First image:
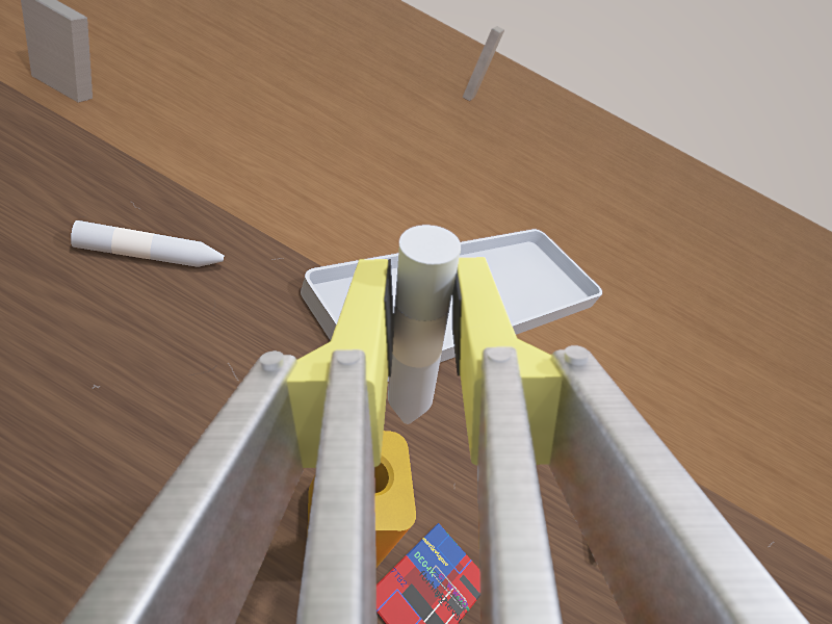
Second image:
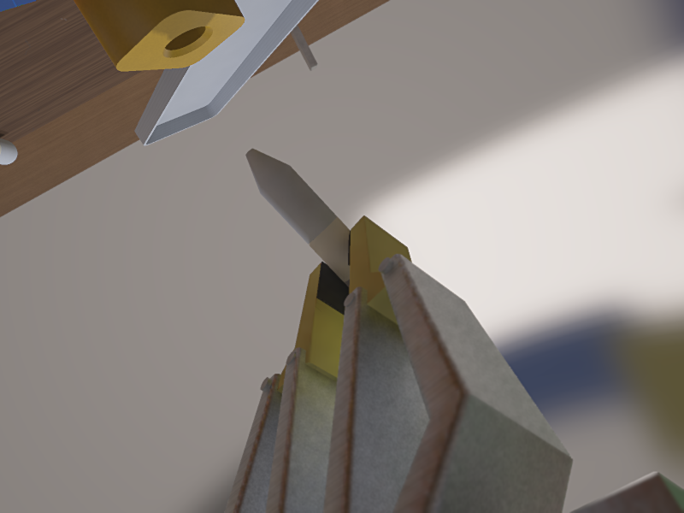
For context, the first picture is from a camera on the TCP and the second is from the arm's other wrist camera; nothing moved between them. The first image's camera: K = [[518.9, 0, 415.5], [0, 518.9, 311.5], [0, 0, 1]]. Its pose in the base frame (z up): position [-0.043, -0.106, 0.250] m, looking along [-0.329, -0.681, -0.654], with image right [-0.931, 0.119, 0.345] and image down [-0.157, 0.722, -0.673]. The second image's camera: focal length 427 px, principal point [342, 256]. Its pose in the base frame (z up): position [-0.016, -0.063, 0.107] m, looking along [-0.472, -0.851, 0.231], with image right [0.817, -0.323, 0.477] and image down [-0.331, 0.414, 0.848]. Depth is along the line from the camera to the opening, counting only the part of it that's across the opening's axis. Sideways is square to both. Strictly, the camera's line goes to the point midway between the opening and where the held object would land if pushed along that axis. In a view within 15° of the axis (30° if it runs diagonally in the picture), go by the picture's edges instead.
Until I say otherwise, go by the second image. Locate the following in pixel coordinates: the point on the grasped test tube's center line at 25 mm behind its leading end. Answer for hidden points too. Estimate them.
[293, 199]
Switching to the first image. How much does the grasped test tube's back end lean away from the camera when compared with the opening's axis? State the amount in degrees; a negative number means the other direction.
-8
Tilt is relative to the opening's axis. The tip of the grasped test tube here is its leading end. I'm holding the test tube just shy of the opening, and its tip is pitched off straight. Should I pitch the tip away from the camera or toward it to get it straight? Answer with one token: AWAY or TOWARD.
TOWARD
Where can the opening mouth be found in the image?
[371, 473]
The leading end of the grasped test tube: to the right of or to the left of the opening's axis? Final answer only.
right
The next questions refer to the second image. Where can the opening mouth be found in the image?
[188, 42]
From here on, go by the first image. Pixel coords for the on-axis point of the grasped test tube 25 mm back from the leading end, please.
[412, 379]
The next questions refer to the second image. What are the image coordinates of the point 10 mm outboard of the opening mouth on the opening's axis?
[203, 68]
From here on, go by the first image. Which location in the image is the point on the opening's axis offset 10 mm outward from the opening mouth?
[378, 461]
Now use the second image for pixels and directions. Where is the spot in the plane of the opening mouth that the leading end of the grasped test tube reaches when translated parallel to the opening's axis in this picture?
[186, 43]
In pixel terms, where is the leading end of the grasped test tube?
[249, 151]
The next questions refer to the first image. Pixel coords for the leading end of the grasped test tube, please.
[407, 419]
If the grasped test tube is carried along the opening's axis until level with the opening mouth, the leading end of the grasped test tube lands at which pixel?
[373, 474]
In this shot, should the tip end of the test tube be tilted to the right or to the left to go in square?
It should be tilted to the left.
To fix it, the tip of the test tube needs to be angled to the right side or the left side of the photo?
It needs to be angled to the left side.
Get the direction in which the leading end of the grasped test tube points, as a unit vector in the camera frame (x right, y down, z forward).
[-0.08, 0.70, 0.71]
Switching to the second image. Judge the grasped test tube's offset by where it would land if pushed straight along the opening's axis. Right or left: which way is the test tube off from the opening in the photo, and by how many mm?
Left, 1 mm
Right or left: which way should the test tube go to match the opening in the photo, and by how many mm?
Right, 1 mm
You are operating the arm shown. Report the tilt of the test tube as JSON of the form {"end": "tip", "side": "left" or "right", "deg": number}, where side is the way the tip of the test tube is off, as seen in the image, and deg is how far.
{"end": "tip", "side": "left", "deg": 13}
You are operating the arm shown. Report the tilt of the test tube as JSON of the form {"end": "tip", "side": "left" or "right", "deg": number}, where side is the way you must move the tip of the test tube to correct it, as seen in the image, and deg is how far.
{"end": "tip", "side": "right", "deg": 13}
